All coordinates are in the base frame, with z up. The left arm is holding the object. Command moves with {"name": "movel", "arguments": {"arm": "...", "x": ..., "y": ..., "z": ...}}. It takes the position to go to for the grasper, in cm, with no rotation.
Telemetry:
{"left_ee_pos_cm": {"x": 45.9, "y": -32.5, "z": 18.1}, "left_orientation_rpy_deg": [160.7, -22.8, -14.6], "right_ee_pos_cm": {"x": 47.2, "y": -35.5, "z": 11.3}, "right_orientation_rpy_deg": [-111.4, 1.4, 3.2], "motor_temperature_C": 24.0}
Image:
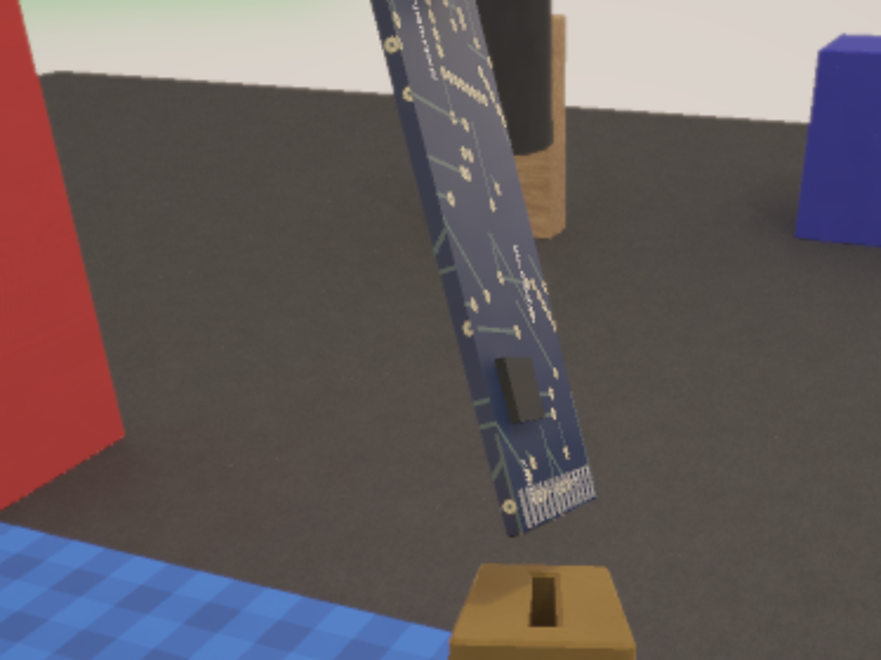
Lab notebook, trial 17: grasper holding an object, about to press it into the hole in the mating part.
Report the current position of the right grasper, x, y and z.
{"x": 47.2, "y": -35.5, "z": 11.3}
